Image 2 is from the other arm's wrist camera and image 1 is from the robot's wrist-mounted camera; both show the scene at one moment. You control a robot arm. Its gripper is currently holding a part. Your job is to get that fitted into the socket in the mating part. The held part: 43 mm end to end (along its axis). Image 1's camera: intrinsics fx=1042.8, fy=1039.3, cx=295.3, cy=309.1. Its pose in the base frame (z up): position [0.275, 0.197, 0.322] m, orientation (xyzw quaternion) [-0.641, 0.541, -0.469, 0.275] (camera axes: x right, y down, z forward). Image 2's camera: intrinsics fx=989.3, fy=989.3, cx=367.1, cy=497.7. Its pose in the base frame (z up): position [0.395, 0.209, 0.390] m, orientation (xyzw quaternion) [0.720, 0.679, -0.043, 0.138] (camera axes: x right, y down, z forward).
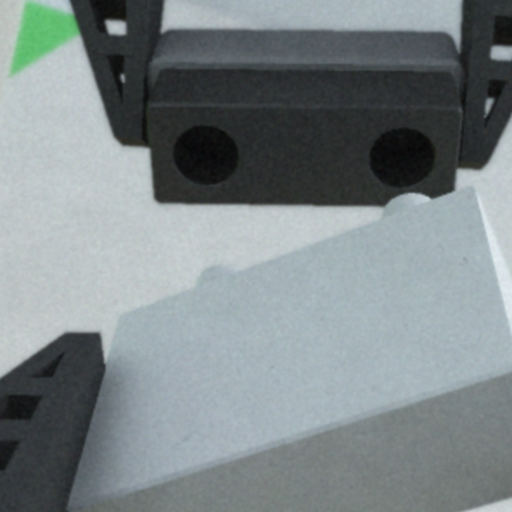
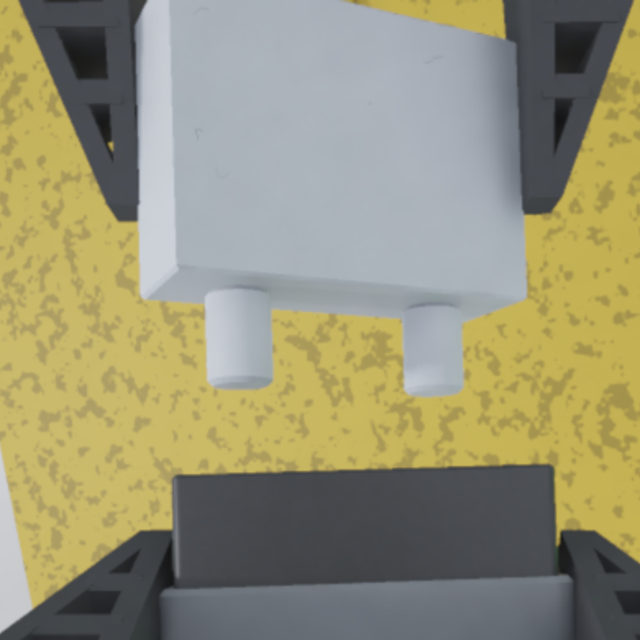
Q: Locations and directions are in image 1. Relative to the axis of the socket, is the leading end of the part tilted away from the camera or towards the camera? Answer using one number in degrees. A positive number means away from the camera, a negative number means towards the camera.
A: 0

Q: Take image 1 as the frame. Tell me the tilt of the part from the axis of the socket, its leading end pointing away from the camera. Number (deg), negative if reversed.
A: 0

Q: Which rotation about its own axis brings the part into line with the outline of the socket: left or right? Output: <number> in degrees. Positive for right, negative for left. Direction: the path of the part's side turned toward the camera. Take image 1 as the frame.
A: 24

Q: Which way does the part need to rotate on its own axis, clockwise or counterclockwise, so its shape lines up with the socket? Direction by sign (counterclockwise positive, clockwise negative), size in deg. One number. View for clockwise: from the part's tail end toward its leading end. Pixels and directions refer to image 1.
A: -24

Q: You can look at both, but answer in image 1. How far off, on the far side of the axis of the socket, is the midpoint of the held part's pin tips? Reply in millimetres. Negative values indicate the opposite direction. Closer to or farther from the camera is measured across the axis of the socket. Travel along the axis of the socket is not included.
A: 7.9

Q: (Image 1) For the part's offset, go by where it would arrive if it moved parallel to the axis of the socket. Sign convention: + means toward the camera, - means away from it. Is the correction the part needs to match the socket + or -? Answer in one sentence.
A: The correction is +.

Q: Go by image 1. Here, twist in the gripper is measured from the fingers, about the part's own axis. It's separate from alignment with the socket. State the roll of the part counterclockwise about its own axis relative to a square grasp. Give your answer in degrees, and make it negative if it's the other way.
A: 24
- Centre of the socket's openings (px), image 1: (303, 158)
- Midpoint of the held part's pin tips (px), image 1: (315, 252)
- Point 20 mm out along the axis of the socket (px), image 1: (300, 236)
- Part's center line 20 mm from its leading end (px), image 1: (313, 347)
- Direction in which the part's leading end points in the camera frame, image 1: [0.02, -0.57, 0.82]
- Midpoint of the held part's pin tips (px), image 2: (342, 390)
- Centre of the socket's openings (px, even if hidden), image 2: (361, 472)
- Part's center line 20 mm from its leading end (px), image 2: (336, 223)
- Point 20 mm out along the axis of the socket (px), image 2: (356, 293)
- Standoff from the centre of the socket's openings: 10.4 mm
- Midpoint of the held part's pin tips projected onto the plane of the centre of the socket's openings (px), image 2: (345, 477)
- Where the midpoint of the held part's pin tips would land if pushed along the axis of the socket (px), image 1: (315, 211)
